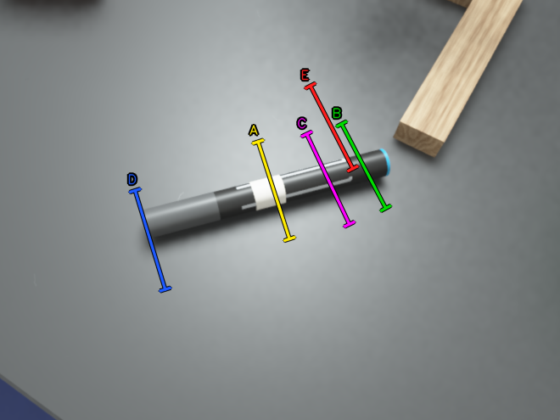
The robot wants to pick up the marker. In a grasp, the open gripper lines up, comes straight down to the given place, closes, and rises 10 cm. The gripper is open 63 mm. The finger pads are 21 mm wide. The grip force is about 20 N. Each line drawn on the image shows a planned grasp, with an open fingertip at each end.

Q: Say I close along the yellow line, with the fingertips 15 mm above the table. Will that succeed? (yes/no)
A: no
